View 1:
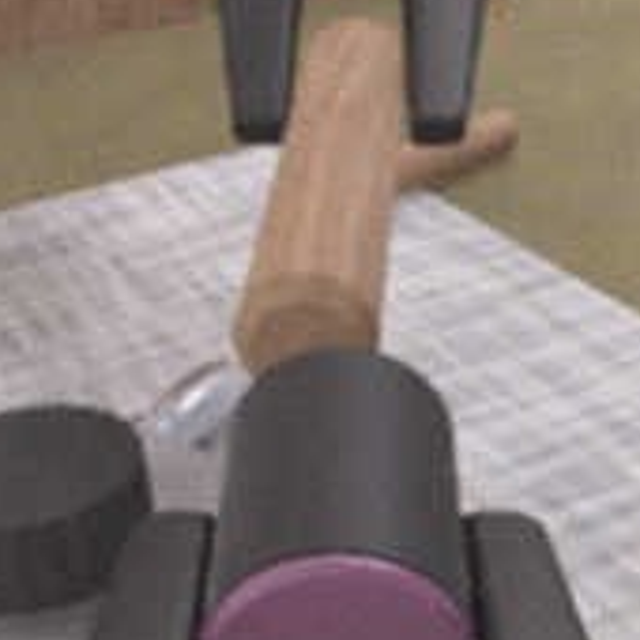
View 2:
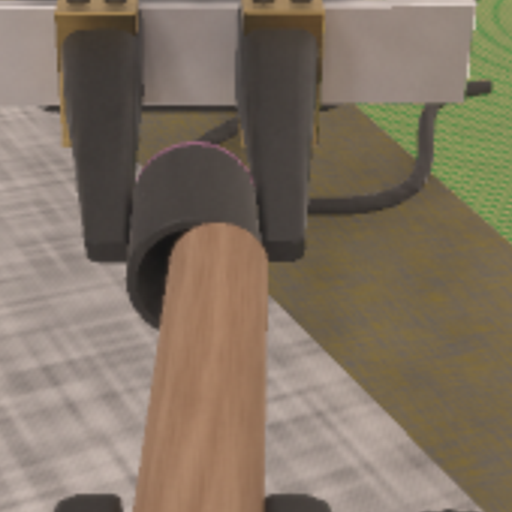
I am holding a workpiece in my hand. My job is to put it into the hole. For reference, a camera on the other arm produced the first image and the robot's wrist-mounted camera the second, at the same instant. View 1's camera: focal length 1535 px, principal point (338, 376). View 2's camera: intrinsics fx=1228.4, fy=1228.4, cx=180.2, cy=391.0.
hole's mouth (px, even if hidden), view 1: (341, 440)
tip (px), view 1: (304, 349)
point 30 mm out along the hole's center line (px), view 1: (344, 281)
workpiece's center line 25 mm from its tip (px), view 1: (325, 236)
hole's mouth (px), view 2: (194, 281)
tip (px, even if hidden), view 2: (219, 260)
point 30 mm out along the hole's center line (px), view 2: (195, 389)
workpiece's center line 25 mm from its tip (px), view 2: (211, 356)
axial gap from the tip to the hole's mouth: 0.005 m
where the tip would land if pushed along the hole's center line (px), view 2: (218, 243)
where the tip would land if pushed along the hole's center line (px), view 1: (302, 381)

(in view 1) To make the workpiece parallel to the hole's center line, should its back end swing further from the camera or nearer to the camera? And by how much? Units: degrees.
2° nearer

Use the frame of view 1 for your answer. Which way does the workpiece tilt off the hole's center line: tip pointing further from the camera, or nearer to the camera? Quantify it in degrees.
2° nearer

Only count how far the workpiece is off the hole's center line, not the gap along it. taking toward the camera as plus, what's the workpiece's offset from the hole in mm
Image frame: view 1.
+6 mm

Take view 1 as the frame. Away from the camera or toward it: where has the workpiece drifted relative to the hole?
Toward it

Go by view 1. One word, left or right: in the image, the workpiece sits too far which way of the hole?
left

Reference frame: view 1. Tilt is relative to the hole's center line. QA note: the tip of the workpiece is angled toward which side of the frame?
Left

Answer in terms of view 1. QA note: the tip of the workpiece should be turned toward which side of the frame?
Right

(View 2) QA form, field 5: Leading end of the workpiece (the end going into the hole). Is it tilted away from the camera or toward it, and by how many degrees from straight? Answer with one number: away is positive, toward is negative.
-2°

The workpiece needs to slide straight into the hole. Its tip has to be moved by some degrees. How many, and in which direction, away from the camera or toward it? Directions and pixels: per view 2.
2 degrees, away from the camera.

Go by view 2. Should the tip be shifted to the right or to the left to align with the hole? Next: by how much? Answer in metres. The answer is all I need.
0.004 m left

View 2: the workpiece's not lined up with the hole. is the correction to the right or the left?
to the left
